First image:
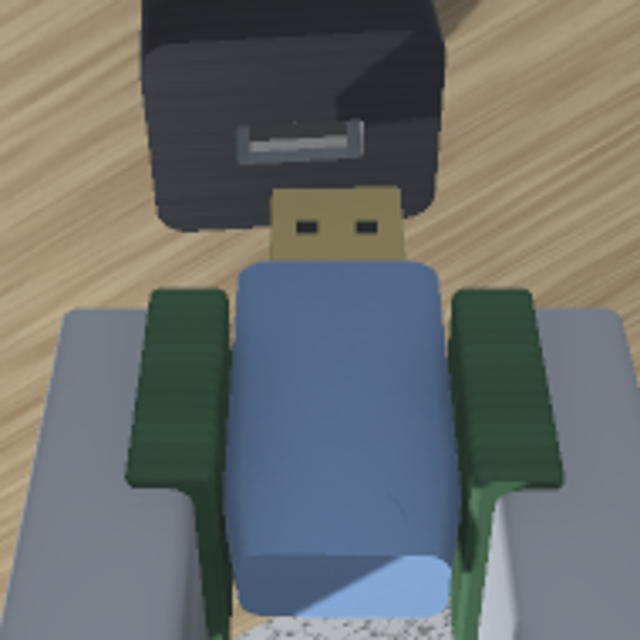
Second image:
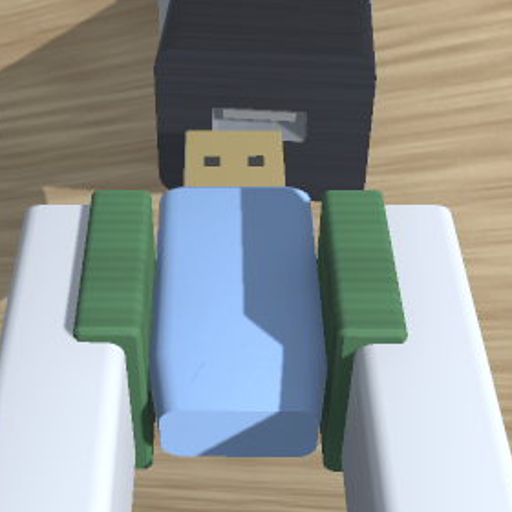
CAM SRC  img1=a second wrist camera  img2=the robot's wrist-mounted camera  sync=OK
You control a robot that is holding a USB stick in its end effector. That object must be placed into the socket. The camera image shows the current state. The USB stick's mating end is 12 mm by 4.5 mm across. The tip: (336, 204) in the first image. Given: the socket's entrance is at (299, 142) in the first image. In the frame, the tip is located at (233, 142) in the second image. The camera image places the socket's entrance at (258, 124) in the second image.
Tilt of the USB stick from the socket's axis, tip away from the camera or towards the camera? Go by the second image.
towards
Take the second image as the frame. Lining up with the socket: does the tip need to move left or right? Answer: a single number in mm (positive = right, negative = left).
3.1
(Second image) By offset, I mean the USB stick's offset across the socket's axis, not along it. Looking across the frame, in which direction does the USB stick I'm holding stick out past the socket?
To the left.
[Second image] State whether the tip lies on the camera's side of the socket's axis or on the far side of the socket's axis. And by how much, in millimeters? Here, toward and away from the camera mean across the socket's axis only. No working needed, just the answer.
camera's side, 1.9 mm
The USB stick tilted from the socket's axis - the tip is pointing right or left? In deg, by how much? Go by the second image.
left, 5°
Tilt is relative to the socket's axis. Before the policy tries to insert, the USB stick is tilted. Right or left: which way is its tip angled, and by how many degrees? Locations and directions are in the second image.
Left, 5 degrees
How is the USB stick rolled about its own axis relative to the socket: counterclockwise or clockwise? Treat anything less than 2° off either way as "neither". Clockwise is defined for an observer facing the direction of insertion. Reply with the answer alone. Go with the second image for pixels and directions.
neither
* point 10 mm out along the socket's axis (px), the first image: (307, 216)
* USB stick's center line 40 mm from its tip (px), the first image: (343, 578)
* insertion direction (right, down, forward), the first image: [-0.06, -0.67, 0.74]
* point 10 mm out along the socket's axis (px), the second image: (254, 173)
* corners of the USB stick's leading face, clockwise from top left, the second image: (185, 129), (281, 129), (280, 155), (186, 155)
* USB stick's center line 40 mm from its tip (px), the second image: (238, 428)
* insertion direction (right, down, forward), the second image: [0.11, -0.57, 0.81]
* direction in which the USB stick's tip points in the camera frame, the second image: [0.03, -0.62, 0.78]
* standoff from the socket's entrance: 6.6 mm
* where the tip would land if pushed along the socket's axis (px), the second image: (237, 111)
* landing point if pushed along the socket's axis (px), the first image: (329, 156)
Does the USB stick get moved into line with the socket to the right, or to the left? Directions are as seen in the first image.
left
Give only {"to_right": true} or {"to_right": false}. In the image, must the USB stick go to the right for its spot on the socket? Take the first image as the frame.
{"to_right": false}
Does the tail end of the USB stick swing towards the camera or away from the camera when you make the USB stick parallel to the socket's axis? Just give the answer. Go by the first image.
away
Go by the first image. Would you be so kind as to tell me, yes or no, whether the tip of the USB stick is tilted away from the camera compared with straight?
Yes
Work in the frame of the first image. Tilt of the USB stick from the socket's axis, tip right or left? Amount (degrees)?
right, 5°
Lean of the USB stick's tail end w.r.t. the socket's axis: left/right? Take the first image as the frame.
left
